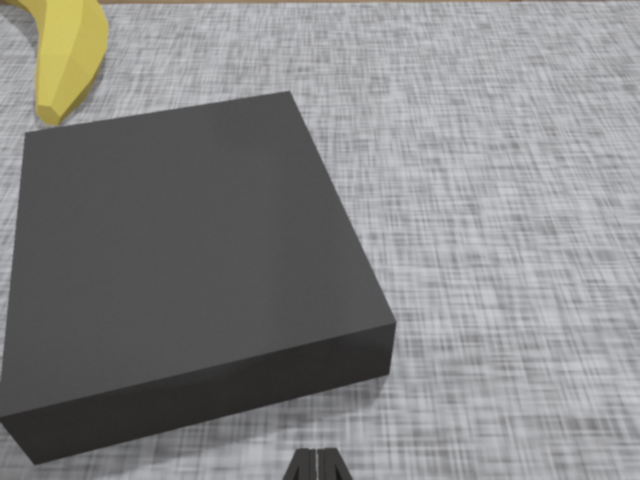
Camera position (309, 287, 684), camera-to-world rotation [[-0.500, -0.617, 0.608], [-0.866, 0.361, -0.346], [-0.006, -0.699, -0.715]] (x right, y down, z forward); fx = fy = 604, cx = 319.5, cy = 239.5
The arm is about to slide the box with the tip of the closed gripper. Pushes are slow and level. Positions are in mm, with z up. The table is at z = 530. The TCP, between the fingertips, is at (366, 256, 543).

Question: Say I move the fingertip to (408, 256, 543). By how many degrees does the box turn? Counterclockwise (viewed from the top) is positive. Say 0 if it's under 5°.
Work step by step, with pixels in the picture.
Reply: The push goes from (316, 458) to (244, 333).
In the picture, it goes mostly up.
The center of mass is at (187, 240).
The push's line passes through the center of mass.
Pushing up, through the center of mass, slides it with almost no turn.
Answer: 0
